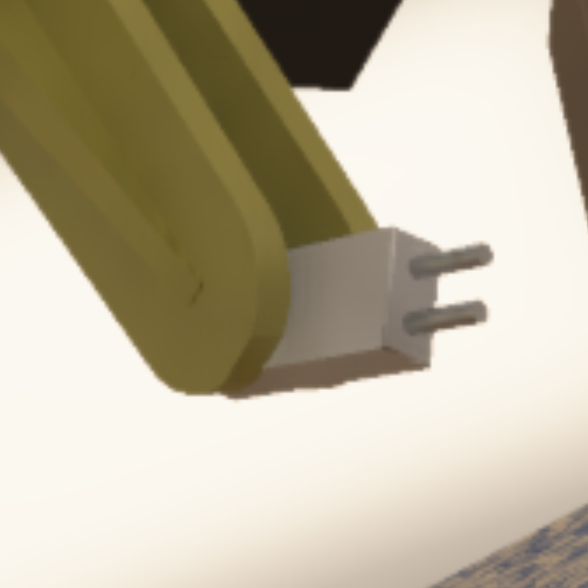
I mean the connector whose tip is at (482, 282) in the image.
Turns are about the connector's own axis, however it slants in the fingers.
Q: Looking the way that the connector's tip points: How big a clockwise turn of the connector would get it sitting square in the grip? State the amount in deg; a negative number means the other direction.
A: 18

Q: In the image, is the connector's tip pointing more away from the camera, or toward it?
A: Toward
